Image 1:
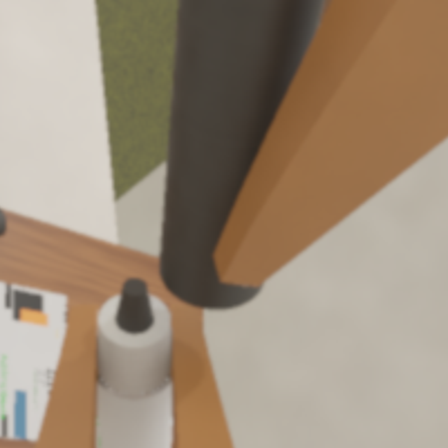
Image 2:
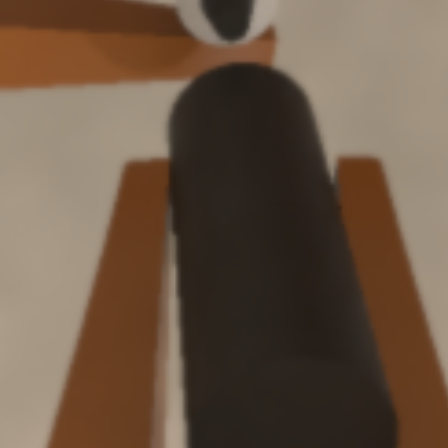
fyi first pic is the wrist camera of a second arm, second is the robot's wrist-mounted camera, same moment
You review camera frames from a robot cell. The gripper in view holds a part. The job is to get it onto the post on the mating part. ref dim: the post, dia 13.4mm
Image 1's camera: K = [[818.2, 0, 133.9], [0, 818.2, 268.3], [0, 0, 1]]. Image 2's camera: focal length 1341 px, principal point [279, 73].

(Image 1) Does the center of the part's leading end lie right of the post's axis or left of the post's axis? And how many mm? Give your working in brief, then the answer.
Leading end at [211, 271], post at [134, 286]
Gap along the axis ≈ 0.6 mm
Pushed straight on, it lands at [211, 273]
Its miss has a component of 75.8 px right
Scale that way ≈ 6.17 px/mm
Offset = 75.8 / 6.17 = 12.3 mm
Answer: Right, 12.3 mm
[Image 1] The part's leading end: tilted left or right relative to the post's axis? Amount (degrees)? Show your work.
Leading end at [211, 271]
30 mm back along its center line: [233, 119]
If it were straight, that would be at [228, 119]
The difference has a component of 5.4 px right
At about 7.35 px/mm, that's 5.4 / 7.35 = 0.7 mm
Its tail end leans asin(0.7 / 30) = 1° that way, so its leading end points left
Answer: Left, 1°
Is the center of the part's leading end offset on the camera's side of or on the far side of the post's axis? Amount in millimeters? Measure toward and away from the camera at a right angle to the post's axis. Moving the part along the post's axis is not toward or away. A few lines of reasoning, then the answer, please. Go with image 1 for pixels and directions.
Image 1: leading end at [211, 271], post at [134, 286]
Image 2: leading end at [241, 127], post at [232, 25]
Let g be the gap along the axis, d the offset away from image 1's camera, and s the offset to the right in image 1
s ≈ 12.3 mm
In image 1 it looks 2.6 mm out along the axis: 0.68 g + 0.73 d - 0.05 s = 2.6
In image 2 it looks -1.2 mm across the axis (right is positive): 0.92 d - 0.38 s = -1.2
Solving: g = 0.7 mm, d = 3.8 mm
Answer: Far side, 3.8 mm
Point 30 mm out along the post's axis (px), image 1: [136, 135]
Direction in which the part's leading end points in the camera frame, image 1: [-0.03, 0.70, 0.72]
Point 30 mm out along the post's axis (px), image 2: [255, 146]
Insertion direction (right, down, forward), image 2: [-0.10, -0.41, 0.91]
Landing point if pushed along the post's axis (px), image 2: [240, 125]
